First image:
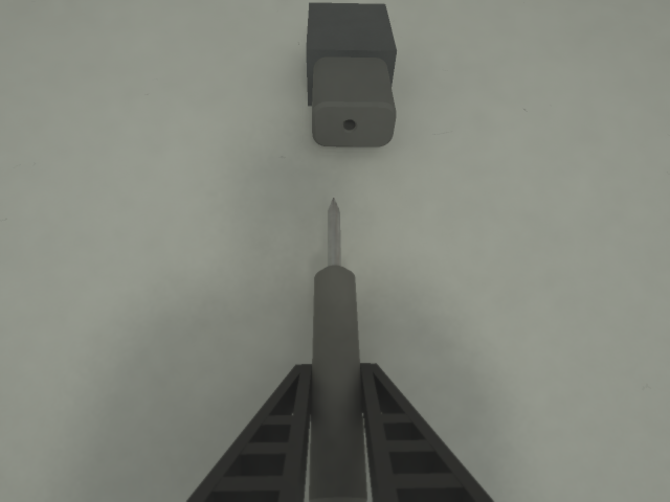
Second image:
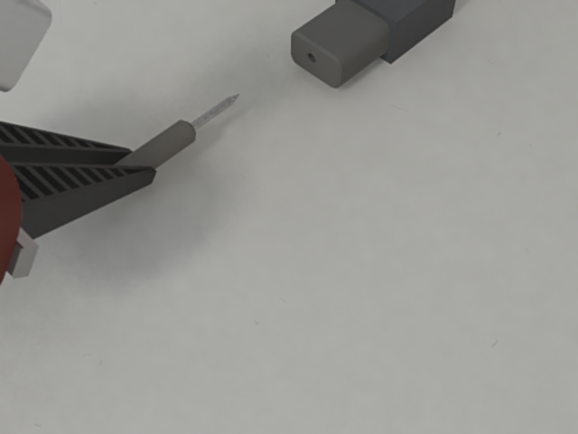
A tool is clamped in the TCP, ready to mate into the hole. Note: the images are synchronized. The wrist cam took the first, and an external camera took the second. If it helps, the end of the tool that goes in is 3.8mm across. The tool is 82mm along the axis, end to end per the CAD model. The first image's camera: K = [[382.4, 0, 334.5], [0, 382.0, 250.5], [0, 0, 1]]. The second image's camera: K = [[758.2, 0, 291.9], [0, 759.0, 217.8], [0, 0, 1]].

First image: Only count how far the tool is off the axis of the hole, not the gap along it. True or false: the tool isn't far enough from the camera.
True
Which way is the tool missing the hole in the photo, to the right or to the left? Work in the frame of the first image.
It's missing it to the left.
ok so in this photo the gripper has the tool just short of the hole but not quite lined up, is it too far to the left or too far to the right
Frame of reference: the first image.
too far to the left
